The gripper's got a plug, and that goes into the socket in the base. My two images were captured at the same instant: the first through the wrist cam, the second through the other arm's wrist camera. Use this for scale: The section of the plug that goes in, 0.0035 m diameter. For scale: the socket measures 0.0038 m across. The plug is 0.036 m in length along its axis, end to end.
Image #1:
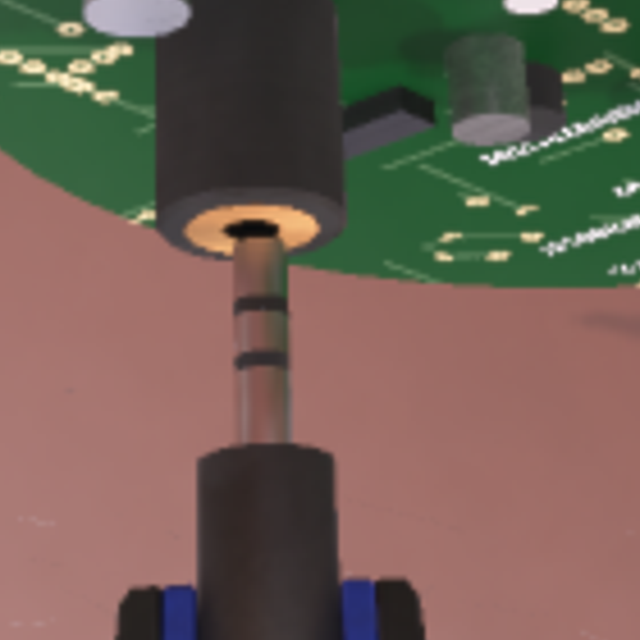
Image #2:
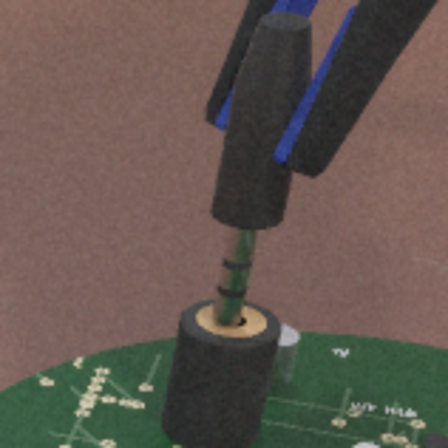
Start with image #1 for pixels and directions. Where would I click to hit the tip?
[259, 239]
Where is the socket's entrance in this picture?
[251, 229]
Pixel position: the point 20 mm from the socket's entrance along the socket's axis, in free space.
[260, 559]
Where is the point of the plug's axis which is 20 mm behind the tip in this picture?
[268, 567]
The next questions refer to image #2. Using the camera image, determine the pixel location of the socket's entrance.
[231, 320]
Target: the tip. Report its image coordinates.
[225, 323]
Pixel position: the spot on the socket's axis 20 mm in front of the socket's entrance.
[263, 162]
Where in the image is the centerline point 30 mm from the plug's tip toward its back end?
[274, 77]
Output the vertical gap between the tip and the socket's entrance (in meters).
0.000 m
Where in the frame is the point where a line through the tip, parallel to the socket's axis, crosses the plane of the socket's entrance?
[224, 324]
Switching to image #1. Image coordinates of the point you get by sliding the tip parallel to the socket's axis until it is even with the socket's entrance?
[259, 236]
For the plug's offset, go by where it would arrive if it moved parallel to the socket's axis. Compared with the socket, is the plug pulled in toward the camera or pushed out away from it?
Pushed out
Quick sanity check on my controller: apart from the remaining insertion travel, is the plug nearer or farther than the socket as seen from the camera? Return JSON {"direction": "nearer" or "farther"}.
{"direction": "farther"}
